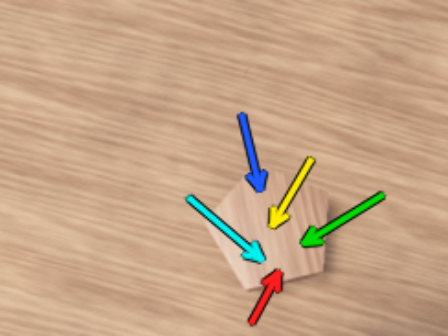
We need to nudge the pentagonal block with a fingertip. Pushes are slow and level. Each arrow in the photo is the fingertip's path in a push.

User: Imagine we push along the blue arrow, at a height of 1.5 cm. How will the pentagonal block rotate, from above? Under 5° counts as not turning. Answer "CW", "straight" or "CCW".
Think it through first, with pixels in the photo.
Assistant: The push goes from (242, 115) to (259, 188).
In the photo, it goes mostly down.
The center of mass is at (271, 232).
The push's line passes through the center of mass.
Pushing down, through the center of mass, slides it with almost no turn.
Answer: straight
